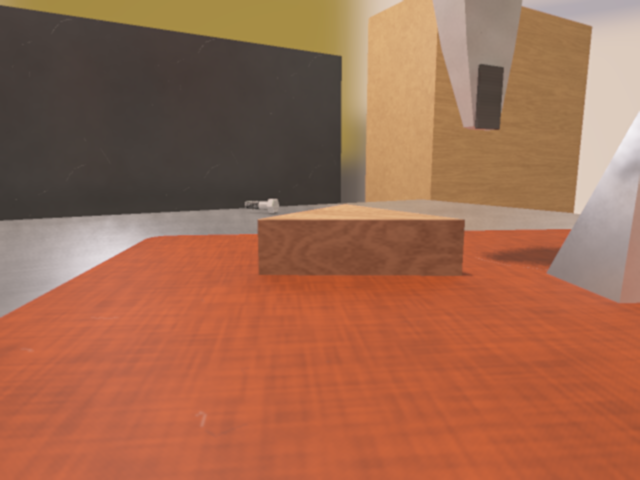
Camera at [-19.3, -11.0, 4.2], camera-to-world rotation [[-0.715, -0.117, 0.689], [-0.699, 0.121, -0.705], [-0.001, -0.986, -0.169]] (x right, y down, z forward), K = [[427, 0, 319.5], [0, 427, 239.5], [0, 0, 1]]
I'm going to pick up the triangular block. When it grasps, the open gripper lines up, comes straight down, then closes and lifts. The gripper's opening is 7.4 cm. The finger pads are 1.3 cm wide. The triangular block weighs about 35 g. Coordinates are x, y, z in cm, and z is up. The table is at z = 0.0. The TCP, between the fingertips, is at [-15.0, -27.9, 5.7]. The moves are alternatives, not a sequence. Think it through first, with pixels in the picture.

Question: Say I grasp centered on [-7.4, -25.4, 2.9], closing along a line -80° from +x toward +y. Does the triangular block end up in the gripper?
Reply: Open fingertips: [306, 201] and [393, 191]
Their height above the table: 2.9 cm
Way in: clear.
Between the pads: nothing. They close 0.7 cm short of it.
Answer: No.

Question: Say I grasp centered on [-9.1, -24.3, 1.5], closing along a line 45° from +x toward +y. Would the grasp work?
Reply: Open fingertips: [278, 237] and [466, 236]
Their height above the table: 1.5 cm
Way in: a finger hits the triangular block at [274, 219].
Answer: No
